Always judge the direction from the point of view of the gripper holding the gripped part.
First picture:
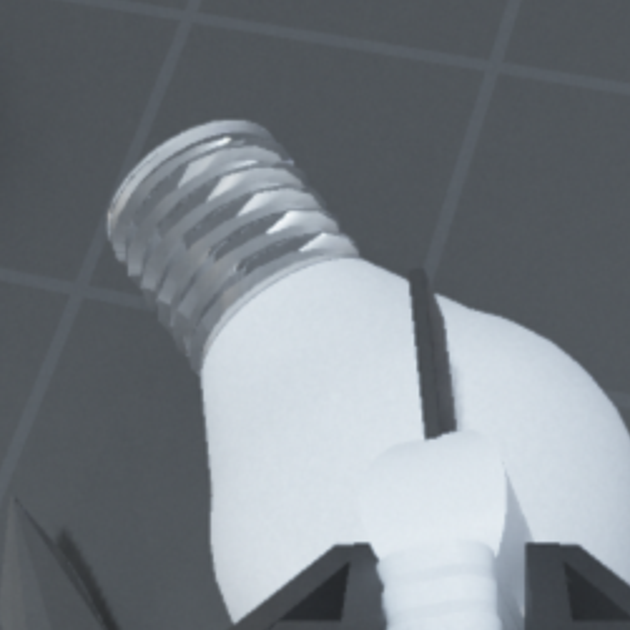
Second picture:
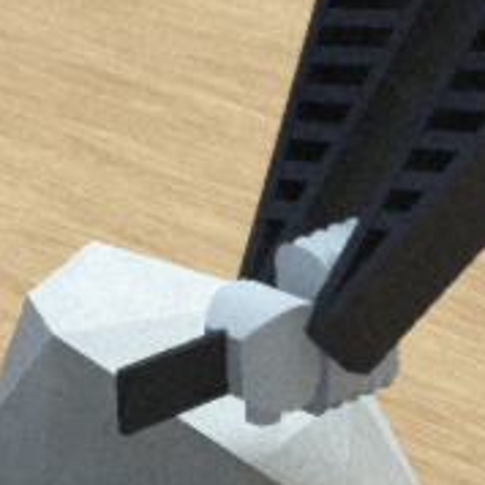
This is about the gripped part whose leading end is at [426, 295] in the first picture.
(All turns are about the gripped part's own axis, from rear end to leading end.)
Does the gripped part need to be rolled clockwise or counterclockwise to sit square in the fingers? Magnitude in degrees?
12.4° clockwise
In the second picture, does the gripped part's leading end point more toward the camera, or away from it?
toward
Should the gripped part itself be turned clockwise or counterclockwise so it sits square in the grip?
clockwise
